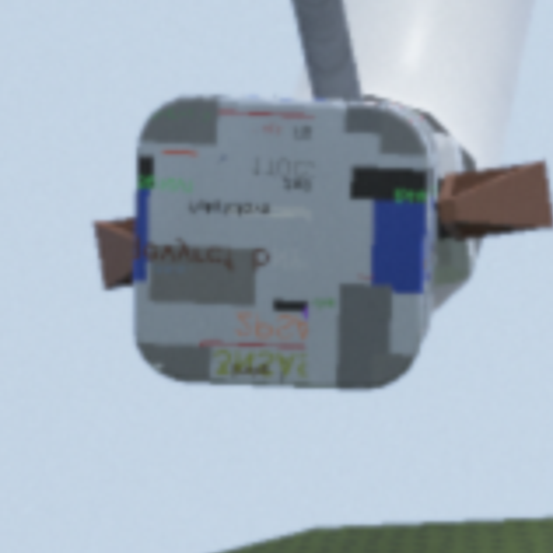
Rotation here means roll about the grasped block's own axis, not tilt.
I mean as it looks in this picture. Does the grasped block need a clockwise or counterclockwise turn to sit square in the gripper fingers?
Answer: Counterclockwise
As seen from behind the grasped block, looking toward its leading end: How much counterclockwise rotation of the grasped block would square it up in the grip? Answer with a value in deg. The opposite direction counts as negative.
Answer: -10.7
